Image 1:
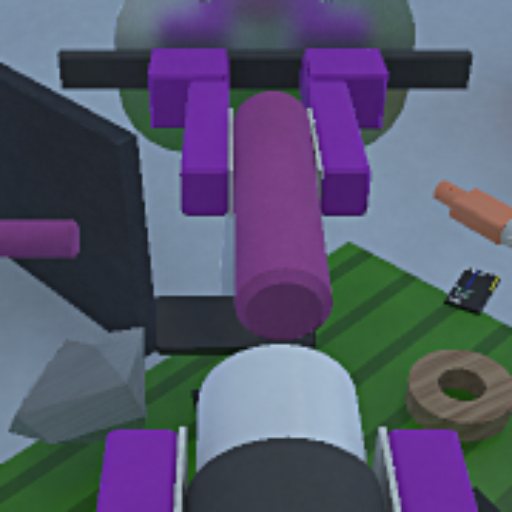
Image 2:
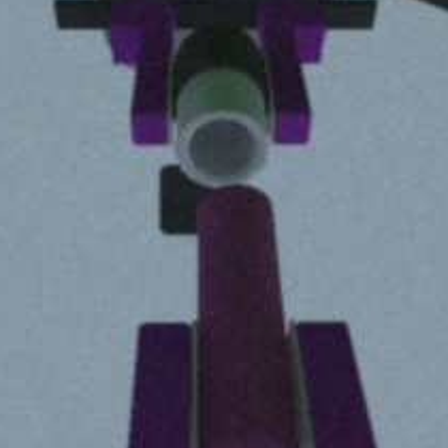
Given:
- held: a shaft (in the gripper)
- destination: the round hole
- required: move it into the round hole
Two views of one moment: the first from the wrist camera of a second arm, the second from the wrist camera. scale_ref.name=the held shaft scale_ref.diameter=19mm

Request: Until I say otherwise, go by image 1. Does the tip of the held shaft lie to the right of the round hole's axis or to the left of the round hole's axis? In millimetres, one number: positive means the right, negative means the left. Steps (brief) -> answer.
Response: Tip at (284, 312), round hole at (276, 402)
Gap along the axis ≈ 26.2 mm
Pushed straight in, it lands at (291, 408)
Its miss has a component of 14.0 px to the right
Scale that way ≈ 5.86 px/mm
Offset = 14.0 / 5.86 = 2.4 mm
Answer: +2.4

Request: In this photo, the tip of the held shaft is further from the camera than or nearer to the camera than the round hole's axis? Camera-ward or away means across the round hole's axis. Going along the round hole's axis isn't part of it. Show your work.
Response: Tip at (284, 312), round hole at (276, 402)
Gap along the axis ≈ 26.2 mm
Pushed straight in, it lands at (291, 408)
Its miss has a component of 7.7 px further from the camera
Scale that way ≈ 4.13 px/mm
Offset = 7.7 / 4.13 = 1.9 mm
Answer: Further

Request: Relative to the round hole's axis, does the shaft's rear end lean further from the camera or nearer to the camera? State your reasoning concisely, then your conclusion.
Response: Tip at (284, 312)
50 mm back along its center line: (274, 167)
If it were straight, that would be at (273, 179)
The difference has a component of 11.7 px nearer to the camera
At about 3.77 px/mm, that's 11.7 / 3.77 = 3.1 mm
Its rear end leans asin(3.1 / 50) = 4° that way, so its tip points further from the camera
Answer: Nearer
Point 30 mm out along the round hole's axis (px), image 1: (270, 293)
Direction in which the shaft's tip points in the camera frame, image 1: [0.00, 0.72, -0.69]
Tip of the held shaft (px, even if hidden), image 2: (235, 206)
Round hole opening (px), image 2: (222, 151)
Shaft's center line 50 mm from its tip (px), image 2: (244, 376)
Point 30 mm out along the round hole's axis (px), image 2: (225, 221)
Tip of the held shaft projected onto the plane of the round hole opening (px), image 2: (231, 146)
